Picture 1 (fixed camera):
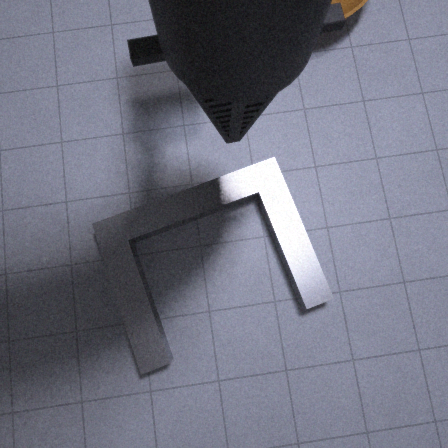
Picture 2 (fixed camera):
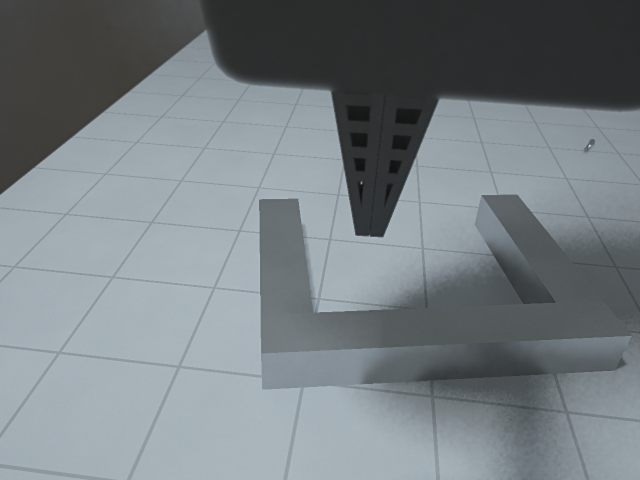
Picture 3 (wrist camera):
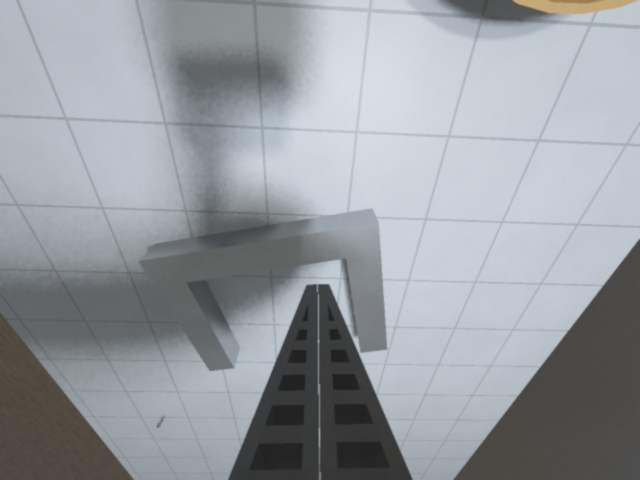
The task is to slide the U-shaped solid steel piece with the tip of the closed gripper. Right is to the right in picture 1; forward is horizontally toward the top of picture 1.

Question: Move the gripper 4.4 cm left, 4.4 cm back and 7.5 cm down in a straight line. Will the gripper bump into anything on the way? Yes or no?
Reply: Yes
